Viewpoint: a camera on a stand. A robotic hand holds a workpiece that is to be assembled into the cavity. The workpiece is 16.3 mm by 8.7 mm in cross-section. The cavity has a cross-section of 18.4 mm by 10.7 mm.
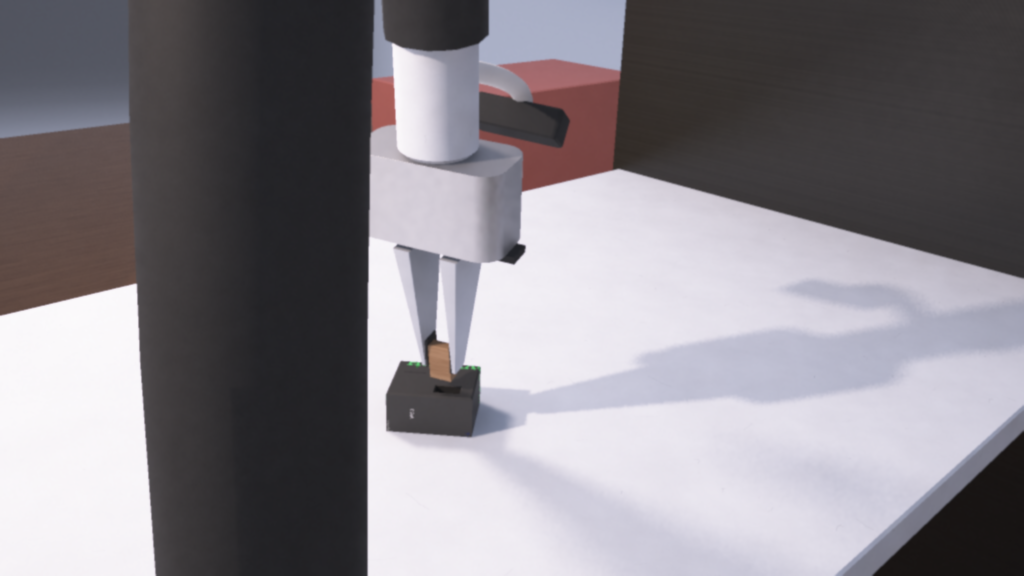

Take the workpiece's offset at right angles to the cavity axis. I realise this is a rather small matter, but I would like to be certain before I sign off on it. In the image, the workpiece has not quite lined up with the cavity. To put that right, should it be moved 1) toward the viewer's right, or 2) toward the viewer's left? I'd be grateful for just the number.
1
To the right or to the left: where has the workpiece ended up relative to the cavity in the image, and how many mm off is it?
To the left, 3.1 mm
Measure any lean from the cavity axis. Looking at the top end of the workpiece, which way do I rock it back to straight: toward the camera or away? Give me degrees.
Away from the camera, 8.1°
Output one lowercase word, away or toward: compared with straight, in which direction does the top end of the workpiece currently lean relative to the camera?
toward
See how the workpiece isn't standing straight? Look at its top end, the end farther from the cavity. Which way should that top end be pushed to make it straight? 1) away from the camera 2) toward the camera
1
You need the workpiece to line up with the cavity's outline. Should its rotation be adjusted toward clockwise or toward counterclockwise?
It should be adjusted toward counterclockwise.
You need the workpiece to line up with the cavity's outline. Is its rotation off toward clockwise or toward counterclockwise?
It's off toward clockwise.
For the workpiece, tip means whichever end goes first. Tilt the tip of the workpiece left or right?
Left
